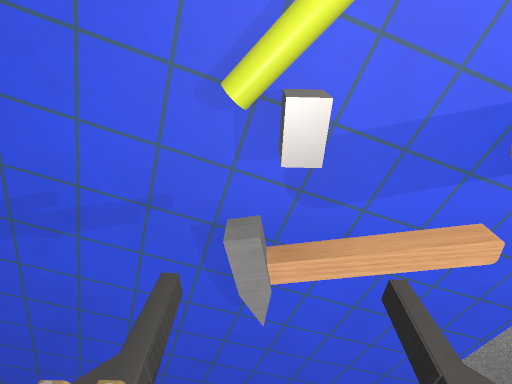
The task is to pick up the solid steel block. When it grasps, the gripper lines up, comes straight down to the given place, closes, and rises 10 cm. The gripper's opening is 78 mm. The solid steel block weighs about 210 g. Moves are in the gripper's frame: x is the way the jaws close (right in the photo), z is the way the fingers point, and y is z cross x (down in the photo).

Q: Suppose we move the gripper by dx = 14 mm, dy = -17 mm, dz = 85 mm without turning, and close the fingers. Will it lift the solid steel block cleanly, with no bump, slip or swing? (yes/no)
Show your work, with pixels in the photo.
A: Open fingertips: [235, 156] and [358, 159]
Their height above the table: 18 mm
Way in: clear.
The fingers overlap it by 8 mm from their tips.
Width at the pads: 24 mm
Once gripped, the pads press on it head-on.
Weight: about 210 g
Center of mass: [302, 128], 18 mm horizontally from the middle of where it's gripped
The pads can hold that.
Answer: yes

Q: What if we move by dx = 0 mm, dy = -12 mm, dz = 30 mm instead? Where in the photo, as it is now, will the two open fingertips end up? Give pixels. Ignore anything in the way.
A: [195, 211] and [364, 215]

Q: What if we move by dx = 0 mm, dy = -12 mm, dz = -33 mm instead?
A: [138, 358] and [452, 368]

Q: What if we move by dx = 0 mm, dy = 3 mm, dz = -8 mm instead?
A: [176, 306] and [390, 313]

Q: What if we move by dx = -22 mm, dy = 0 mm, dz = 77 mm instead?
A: [178, 185] and [300, 188]

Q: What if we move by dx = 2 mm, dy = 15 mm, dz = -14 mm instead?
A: [182, 342] and [396, 349]

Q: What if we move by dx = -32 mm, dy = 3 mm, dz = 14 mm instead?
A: [116, 259] and [294, 264]

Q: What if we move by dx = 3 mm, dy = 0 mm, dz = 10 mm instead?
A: [194, 263] and [381, 268]
